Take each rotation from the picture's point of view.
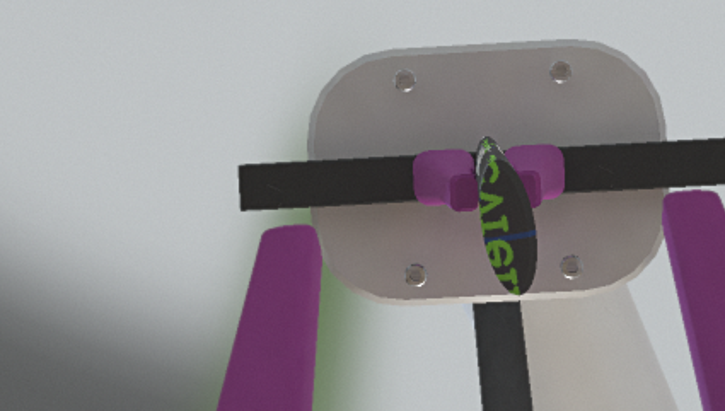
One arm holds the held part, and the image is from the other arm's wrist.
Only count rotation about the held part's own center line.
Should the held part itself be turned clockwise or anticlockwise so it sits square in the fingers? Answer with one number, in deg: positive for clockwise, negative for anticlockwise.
+6.5
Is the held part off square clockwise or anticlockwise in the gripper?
Anticlockwise
